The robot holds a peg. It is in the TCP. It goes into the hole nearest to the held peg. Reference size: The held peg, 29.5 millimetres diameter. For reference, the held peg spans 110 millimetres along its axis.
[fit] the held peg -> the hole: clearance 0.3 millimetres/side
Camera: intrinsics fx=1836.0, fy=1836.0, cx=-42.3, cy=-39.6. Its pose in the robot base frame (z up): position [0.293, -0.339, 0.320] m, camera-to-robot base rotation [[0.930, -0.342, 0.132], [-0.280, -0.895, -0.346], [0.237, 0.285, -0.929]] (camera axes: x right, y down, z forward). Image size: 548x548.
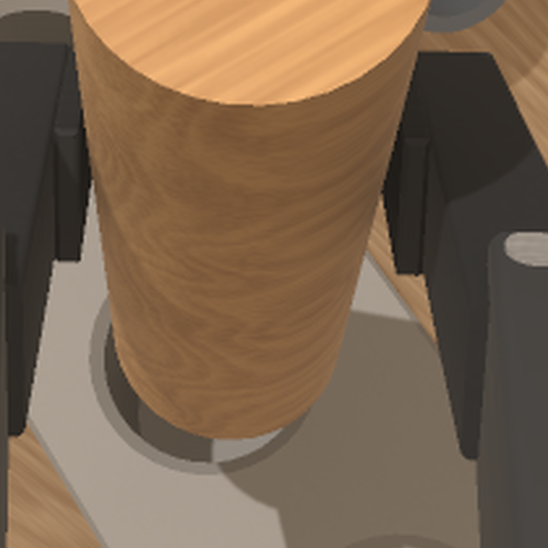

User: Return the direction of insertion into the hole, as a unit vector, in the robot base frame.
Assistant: [0.16, -0.71, -0.68]
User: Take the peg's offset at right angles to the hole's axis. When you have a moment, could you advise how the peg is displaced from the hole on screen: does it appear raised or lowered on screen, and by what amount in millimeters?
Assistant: Lowered, 2.5 mm
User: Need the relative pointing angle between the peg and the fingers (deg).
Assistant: 47.6
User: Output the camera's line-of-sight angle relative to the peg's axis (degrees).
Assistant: 16.1
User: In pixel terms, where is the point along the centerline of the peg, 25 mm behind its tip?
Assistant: [229, 267]
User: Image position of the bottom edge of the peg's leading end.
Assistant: [232, 439]
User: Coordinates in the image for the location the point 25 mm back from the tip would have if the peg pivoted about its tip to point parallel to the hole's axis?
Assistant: [213, 282]
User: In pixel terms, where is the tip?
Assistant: [226, 326]
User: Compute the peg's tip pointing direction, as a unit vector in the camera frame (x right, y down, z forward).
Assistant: [0.11, 0.46, 0.88]
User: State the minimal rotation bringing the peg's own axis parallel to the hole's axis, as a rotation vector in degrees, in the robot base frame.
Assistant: [2, -4, 4]
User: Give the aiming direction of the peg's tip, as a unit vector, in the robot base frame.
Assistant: [0.07, -0.75, -0.66]
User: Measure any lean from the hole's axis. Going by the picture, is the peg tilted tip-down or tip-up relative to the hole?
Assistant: tip-down
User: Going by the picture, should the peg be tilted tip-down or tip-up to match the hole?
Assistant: tip-up
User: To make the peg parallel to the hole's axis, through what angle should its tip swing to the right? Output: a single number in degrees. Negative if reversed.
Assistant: 4.5
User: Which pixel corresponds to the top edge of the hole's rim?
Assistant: [198, 256]
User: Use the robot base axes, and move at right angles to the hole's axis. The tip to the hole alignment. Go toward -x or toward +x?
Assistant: -x
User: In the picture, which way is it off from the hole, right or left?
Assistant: right
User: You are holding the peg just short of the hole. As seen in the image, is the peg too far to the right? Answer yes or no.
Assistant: Yes
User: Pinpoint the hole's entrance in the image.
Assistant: [203, 356]
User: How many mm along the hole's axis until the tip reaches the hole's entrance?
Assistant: Can't tell exactly from nearly end-on: roughly 8 to 37 mm. A side view would settle it.
